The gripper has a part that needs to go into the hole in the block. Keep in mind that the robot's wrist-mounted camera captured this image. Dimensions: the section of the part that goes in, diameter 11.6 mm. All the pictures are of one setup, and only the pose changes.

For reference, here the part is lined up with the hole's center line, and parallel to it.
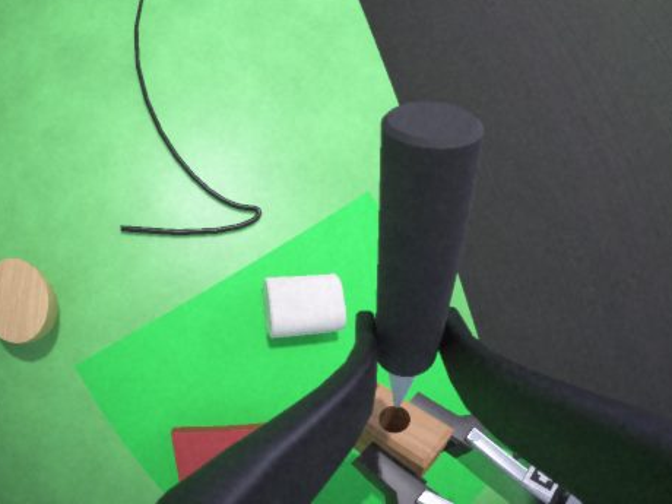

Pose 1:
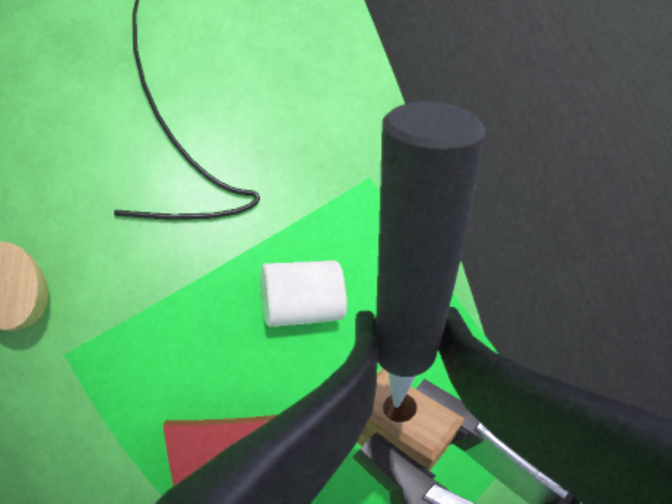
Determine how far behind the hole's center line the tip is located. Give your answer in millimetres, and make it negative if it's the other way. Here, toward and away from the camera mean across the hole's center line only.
0.5

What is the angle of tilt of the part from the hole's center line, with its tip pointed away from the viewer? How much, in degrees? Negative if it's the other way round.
0
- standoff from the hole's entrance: 1.1 mm

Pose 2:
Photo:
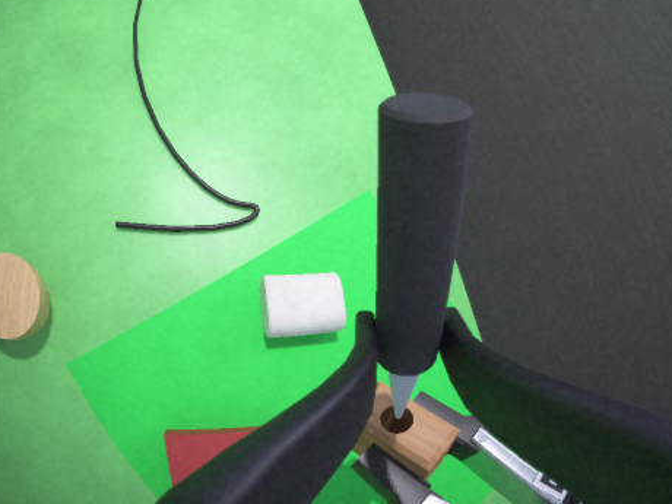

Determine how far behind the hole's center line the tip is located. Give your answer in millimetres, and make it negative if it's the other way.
-1.6

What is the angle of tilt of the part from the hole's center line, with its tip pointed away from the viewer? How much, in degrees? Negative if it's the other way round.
-5
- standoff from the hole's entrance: 7.3 mm
